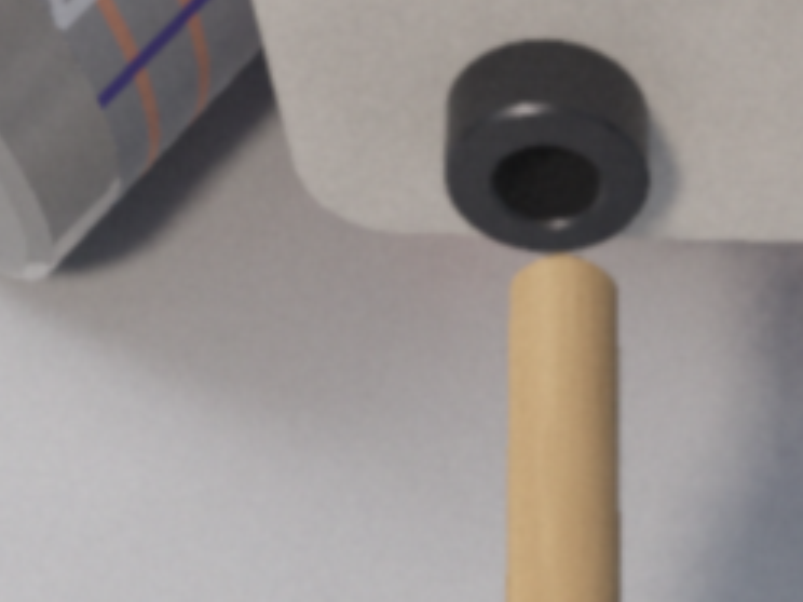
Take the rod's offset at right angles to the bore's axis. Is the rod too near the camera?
Yes

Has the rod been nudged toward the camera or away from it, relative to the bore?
Toward it

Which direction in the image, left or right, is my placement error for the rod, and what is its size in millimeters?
Right, 1.4 mm

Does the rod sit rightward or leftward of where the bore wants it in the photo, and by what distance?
Rightward, 1.4 mm

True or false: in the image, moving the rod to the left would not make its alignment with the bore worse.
True
